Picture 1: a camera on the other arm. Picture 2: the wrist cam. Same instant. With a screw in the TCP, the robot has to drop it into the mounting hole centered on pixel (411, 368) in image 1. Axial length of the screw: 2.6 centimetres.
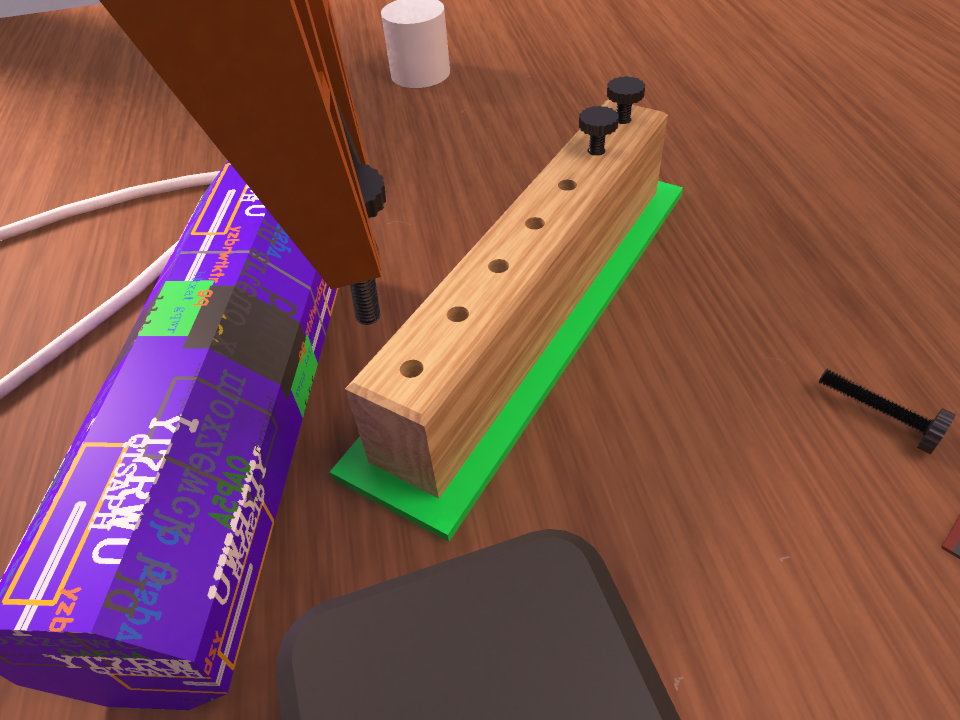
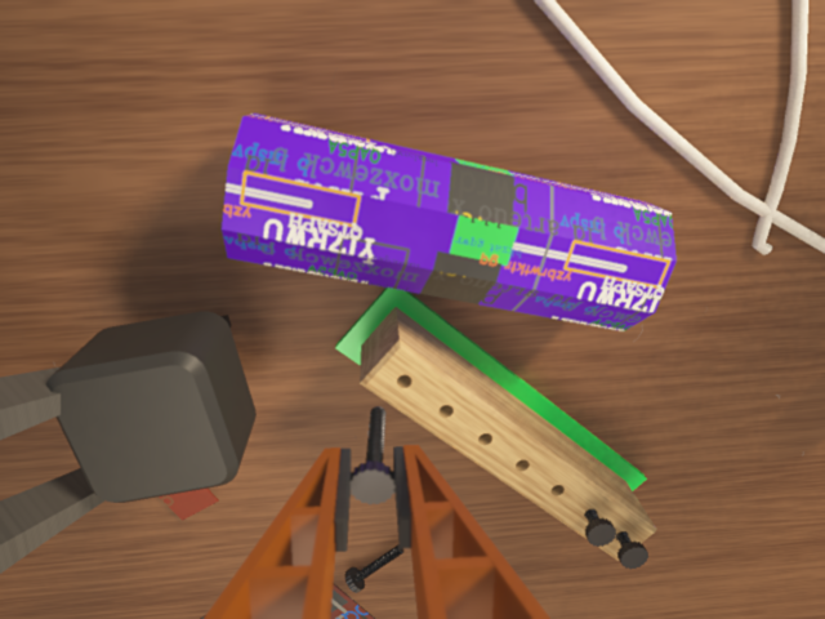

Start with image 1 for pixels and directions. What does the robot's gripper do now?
Swing the screw's rear end 4 deg to the left and 4 deg away from the viewer, pivoting on its leading end. Shift the screw 5.3 mm to the right and 7.6 mm away from the viewer. Then push it straight in.
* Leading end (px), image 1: (367, 316)
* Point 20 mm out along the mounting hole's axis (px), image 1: (396, 291)
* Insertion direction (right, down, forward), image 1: [0.06, 0.66, 0.75]
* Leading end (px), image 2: (378, 412)
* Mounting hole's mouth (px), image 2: (404, 381)
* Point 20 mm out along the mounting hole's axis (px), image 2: (409, 420)
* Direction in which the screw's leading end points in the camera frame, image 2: [-0.01, -0.44, 0.90]
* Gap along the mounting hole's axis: 22.9 mm
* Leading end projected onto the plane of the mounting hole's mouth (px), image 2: (376, 368)
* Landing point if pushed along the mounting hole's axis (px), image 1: (390, 405)
